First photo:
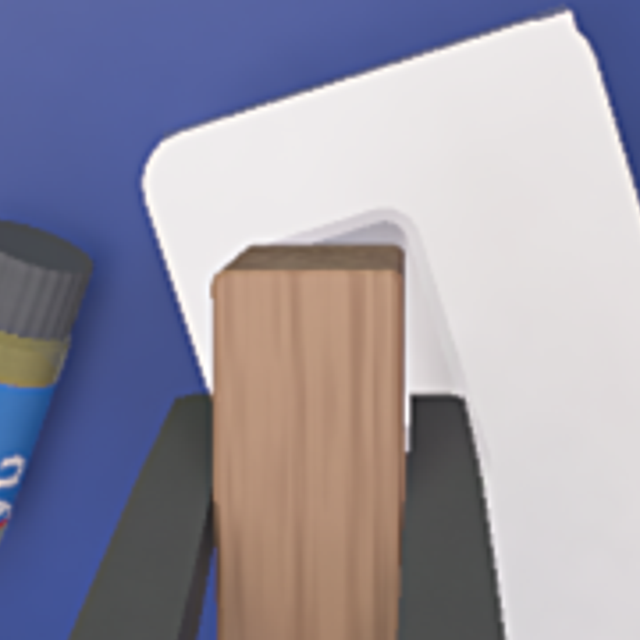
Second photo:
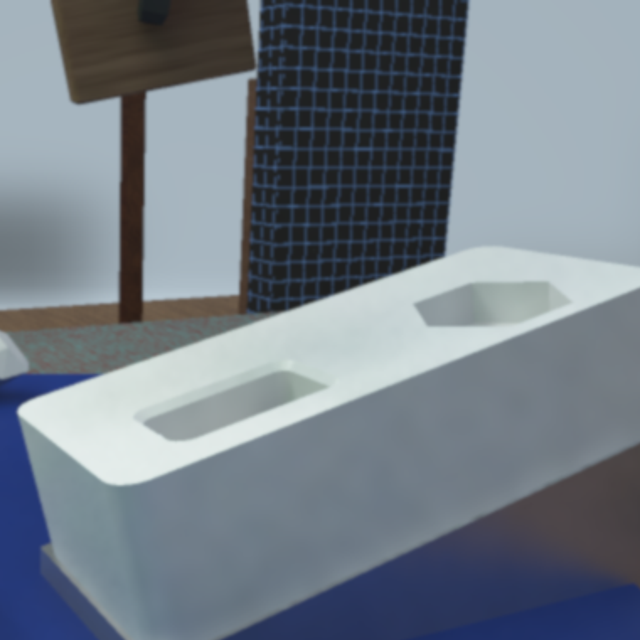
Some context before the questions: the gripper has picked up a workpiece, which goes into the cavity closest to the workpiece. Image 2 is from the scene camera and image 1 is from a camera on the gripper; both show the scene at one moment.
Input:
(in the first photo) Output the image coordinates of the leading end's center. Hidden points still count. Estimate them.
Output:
[325, 408]
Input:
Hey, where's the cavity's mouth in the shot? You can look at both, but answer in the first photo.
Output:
[370, 372]
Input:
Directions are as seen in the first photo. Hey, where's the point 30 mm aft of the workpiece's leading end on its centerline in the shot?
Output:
[311, 457]
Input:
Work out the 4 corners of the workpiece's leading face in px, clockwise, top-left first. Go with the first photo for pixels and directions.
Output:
[247, 248], [400, 248], [401, 565], [251, 566]
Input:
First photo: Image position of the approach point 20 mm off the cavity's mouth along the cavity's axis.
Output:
[363, 389]
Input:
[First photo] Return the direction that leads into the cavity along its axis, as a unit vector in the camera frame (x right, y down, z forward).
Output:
[0.00, -0.13, 0.99]
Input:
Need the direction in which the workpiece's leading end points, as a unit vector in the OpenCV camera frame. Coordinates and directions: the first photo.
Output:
[-0.02, -0.14, 0.99]
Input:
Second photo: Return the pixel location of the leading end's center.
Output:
[161, 87]
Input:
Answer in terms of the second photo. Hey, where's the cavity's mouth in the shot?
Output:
[235, 397]
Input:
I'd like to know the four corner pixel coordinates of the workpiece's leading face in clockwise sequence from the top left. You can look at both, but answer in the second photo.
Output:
[73, 103], [236, 71], [255, 70], [79, 105]
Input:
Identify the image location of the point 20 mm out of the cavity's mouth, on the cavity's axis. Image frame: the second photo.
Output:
[220, 313]
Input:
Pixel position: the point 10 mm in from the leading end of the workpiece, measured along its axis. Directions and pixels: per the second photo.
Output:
[152, 34]
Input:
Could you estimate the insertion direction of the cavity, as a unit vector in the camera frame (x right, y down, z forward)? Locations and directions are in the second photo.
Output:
[0.19, 0.92, 0.35]
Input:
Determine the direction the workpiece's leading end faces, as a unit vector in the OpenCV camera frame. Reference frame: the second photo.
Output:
[0.18, 0.93, 0.33]
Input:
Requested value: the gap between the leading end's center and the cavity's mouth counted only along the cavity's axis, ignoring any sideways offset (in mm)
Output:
69.1 mm
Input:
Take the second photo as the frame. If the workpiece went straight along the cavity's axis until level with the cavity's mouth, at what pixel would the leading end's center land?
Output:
[219, 404]
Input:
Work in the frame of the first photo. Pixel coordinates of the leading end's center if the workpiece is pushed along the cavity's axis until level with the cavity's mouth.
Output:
[359, 343]
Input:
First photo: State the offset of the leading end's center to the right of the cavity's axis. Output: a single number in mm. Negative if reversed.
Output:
-1.6
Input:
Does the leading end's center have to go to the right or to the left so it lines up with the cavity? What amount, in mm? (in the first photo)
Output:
Right, 1.6 mm
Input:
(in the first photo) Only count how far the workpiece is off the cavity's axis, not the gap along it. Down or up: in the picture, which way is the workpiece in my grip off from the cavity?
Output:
up
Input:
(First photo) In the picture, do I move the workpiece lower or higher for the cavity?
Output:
Move it lower in the picture.
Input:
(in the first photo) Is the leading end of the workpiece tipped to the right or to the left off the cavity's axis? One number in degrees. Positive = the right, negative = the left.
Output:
-1
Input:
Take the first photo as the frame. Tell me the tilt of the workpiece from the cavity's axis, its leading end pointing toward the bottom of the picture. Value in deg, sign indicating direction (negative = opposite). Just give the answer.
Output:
-1
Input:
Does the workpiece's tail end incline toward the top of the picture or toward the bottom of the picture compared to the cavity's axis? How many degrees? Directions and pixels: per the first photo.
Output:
Down, 1°
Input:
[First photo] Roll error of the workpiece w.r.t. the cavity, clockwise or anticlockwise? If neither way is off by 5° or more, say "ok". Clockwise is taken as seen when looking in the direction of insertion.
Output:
Clockwise
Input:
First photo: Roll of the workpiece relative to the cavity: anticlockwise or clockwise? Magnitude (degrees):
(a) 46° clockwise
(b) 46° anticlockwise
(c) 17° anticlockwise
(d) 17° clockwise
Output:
d
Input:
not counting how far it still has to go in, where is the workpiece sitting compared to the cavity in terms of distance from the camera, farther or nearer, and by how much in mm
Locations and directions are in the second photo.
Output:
nearer, 2.2 mm
